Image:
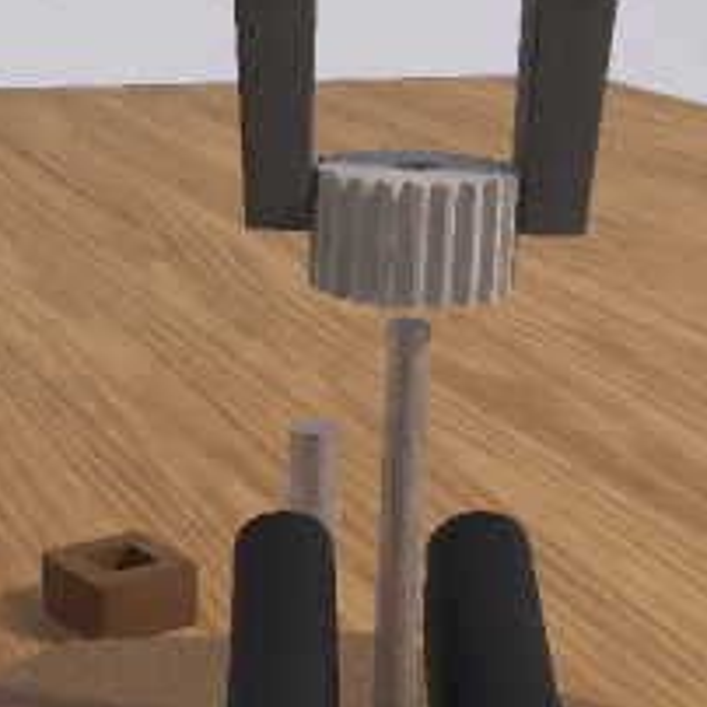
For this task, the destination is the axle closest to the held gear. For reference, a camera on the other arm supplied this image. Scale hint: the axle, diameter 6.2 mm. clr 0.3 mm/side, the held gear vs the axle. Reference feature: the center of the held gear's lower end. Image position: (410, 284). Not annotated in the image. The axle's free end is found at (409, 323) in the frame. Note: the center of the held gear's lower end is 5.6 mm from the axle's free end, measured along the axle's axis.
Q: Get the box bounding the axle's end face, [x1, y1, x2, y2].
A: [387, 318, 431, 328]
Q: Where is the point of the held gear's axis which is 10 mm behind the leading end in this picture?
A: (413, 213)
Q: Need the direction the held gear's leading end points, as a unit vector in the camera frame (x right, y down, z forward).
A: [-0.02, 0.94, 0.34]
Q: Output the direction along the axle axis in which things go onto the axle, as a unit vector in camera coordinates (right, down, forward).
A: [-0.02, 0.94, 0.34]
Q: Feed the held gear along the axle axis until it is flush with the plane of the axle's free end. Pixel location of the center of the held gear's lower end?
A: (409, 323)
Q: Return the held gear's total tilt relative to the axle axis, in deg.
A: 0
